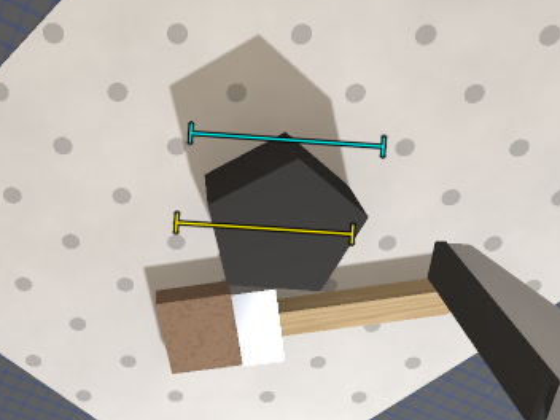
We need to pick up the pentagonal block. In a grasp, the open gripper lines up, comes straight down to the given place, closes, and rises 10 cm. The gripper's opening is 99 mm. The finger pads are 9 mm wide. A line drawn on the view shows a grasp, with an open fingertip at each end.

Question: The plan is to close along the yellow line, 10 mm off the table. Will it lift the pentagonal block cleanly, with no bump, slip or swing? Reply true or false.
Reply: true
